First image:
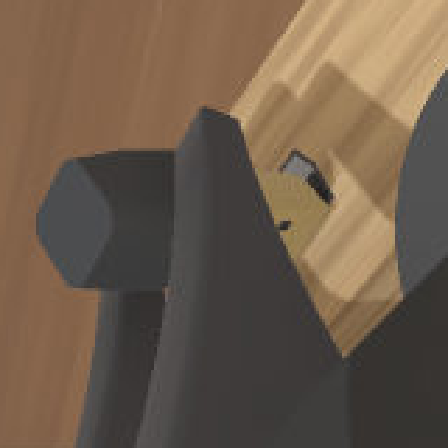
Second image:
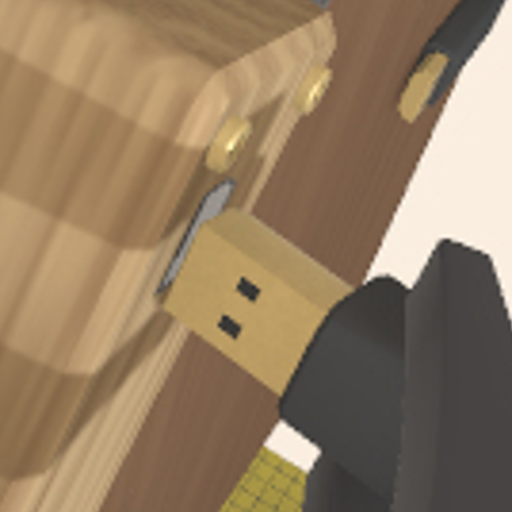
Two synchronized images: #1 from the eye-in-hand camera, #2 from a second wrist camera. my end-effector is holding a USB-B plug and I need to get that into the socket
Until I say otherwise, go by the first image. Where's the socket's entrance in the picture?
[295, 197]
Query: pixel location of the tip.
[293, 213]
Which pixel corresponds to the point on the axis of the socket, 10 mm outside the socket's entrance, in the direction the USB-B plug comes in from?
[223, 189]
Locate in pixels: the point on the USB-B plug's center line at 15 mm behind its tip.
[191, 217]
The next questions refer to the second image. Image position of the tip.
[205, 250]
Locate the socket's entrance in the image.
[199, 230]
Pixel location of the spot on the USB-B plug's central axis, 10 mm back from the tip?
[308, 326]
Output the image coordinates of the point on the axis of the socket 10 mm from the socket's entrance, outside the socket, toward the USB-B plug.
[309, 297]
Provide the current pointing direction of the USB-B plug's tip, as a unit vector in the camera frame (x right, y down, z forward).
[-0.79, -0.56, 0.24]
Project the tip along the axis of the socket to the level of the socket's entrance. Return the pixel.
[187, 240]
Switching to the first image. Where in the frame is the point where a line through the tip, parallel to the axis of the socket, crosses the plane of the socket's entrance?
[304, 214]
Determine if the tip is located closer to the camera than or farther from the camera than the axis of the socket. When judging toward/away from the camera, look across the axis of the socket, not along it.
closer
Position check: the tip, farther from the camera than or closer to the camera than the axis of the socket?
closer
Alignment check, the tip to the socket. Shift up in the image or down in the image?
up
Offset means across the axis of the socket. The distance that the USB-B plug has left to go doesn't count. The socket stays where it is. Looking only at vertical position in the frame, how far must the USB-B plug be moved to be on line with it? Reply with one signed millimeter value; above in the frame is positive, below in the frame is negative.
+1.7 mm
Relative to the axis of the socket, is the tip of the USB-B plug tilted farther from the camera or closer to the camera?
farther
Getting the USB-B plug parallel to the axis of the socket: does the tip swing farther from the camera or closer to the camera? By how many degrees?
7 deg closer
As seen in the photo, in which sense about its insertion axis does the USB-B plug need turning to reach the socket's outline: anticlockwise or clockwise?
clockwise
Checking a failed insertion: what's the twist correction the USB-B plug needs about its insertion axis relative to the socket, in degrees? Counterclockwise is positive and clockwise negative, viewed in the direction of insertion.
-5°
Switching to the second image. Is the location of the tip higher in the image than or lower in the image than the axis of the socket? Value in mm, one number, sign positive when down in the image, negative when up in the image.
1.1
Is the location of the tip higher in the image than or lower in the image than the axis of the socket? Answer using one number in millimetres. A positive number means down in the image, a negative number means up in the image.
1.1
